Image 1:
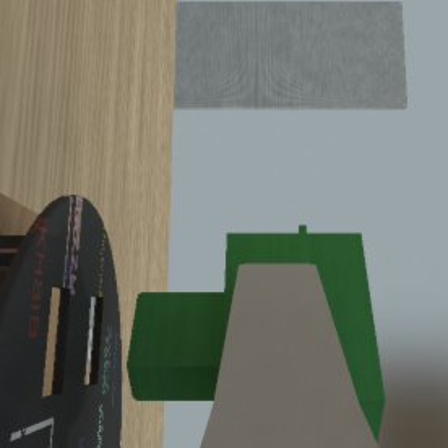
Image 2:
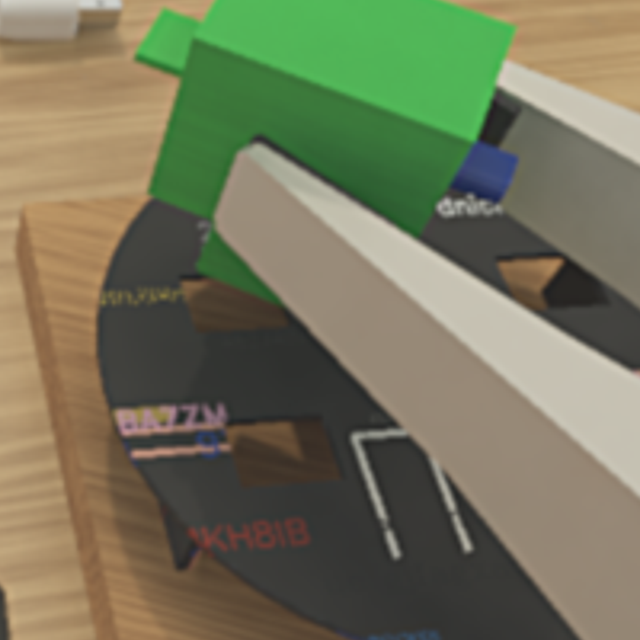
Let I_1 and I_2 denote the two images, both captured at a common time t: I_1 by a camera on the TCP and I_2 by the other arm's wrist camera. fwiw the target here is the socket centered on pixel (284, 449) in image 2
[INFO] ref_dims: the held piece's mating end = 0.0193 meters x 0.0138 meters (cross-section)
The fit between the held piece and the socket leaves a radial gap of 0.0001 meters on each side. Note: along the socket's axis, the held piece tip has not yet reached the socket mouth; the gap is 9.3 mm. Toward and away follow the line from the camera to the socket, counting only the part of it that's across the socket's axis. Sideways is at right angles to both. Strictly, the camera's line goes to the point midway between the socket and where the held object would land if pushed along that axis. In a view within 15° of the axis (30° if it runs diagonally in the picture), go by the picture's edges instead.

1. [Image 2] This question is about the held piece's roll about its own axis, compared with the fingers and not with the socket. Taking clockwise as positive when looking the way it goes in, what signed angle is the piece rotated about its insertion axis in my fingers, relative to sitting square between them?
-18°

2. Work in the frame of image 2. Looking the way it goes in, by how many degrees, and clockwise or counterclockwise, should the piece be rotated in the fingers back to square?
It should be rotated 18° clockwise back to square.

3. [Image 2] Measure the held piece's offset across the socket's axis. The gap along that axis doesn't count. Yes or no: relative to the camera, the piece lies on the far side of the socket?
Yes

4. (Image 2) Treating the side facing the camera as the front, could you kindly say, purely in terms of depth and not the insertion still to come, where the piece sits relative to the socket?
Behind it

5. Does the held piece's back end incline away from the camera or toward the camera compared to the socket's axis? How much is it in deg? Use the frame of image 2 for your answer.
0°

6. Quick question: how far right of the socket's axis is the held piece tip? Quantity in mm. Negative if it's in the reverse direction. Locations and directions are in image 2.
-19.4

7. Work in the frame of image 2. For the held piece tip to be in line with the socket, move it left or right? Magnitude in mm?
right, 19.4 mm

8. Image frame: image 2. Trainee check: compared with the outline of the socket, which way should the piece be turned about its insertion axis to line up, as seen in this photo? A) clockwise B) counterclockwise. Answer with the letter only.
B

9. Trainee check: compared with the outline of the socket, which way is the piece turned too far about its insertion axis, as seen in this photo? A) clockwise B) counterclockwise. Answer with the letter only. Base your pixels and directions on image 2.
A
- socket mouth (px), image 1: (57, 340)
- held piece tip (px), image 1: (134, 345)
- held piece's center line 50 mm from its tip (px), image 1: (350, 345)
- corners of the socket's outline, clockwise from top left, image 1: (52, 284), (70, 288), (61, 394), (42, 400)
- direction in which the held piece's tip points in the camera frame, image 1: [-1.00, 0.00, 0.00]
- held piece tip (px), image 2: (255, 266)
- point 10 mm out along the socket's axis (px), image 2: (301, 419)
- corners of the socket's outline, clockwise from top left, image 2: (222, 421), (324, 413), (347, 479), (241, 487)
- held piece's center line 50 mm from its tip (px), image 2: (349, 51)
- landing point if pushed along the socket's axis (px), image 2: (241, 298)
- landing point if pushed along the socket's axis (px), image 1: (94, 345)

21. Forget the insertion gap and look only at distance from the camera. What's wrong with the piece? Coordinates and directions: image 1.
Too far from the camera.

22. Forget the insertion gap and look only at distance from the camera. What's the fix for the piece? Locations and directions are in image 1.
Move it toward the camera.

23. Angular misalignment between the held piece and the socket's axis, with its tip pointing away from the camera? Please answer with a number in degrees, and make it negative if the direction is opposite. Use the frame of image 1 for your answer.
0
